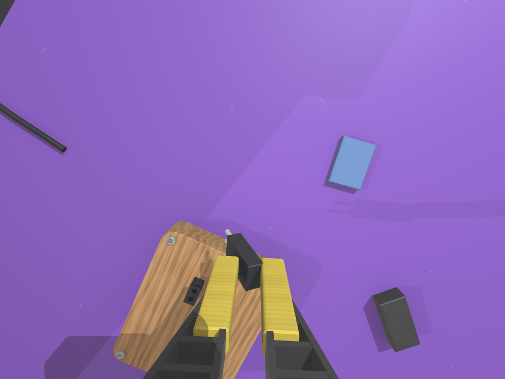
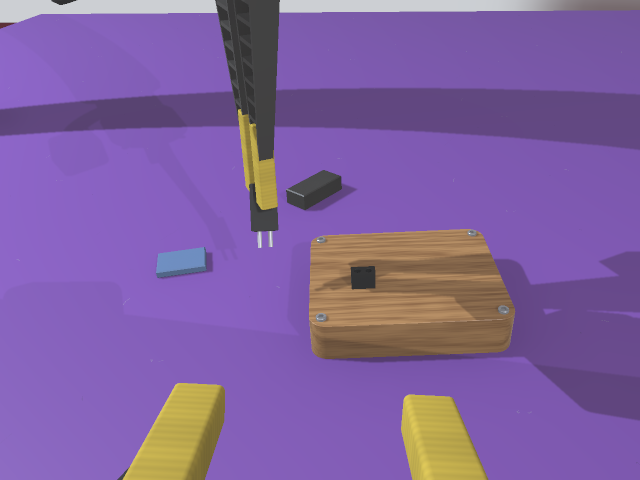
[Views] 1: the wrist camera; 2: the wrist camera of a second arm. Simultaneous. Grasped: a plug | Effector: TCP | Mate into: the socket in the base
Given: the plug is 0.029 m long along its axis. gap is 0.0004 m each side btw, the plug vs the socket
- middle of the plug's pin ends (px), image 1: (226, 235)
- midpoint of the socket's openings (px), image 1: (192, 295)
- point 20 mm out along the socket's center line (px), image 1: (182, 321)
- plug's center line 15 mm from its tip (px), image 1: (239, 255)
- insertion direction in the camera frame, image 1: [0.00, -0.19, 0.98]
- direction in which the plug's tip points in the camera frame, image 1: [-0.43, -0.38, 0.82]
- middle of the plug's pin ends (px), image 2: (265, 247)
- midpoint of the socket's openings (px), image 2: (363, 270)
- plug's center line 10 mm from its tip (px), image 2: (264, 225)
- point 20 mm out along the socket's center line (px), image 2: (362, 234)
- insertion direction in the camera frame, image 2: [0.05, 0.84, 0.54]
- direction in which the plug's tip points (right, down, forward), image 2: [0.04, 1.00, 0.07]
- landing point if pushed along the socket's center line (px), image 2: (268, 272)
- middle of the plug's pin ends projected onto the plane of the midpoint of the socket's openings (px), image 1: (229, 225)

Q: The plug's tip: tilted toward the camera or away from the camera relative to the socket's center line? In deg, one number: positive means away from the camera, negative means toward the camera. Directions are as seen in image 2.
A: -29

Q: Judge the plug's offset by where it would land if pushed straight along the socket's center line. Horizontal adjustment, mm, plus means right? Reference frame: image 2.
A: 44.1 mm

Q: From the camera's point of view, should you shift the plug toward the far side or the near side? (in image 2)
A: The near side

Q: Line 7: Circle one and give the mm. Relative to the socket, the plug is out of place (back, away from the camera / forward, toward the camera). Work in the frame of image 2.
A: Back, away from the camera, 3.8 mm

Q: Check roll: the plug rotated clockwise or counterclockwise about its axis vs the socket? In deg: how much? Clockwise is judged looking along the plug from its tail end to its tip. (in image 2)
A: 23° counterclockwise

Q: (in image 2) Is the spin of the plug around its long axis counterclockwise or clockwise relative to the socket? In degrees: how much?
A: 23° counterclockwise
